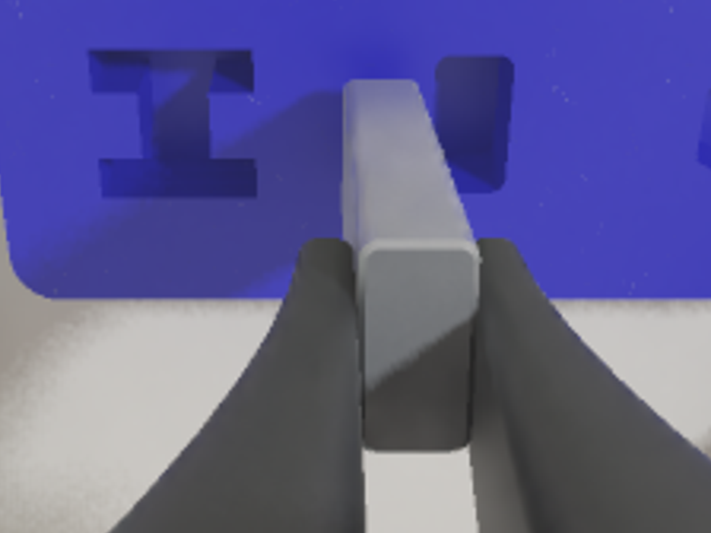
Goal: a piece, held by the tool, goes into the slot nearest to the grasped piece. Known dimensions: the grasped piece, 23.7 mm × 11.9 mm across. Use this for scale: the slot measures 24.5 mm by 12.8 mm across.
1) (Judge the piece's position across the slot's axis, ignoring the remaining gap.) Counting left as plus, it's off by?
15.2 mm
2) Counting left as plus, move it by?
-15.2 mm
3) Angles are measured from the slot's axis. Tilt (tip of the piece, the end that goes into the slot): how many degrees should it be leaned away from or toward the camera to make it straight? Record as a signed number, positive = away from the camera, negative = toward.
-8°
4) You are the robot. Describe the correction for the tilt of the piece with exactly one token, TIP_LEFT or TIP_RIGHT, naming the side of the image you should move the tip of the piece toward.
TIP_RIGHT
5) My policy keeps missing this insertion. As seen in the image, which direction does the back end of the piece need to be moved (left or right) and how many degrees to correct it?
Left, 2 degrees
